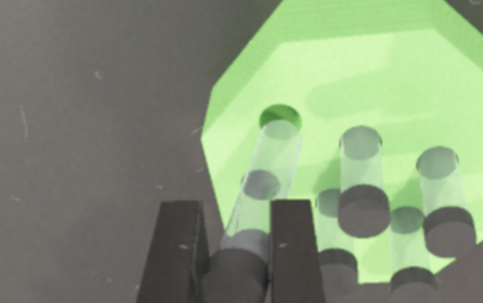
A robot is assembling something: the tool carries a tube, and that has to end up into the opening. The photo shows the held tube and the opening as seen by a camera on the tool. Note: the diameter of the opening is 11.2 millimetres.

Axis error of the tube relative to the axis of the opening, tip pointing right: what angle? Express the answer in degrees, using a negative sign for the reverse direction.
7

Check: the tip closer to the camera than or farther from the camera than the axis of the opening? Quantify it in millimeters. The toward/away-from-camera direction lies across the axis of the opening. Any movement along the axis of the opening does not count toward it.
closer, 4.2 mm

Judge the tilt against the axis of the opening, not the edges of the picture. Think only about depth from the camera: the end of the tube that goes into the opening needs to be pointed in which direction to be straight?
Toward the camera

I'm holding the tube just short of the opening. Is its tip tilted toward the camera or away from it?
Away from the camera.
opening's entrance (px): [280, 122]
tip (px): [282, 137]
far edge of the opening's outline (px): [278, 140]
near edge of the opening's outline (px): [282, 103]
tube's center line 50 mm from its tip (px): [235, 282]
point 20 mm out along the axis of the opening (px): [275, 171]
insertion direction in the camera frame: [0.04, -0.72, 0.69]
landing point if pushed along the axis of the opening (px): [284, 108]
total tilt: 8°
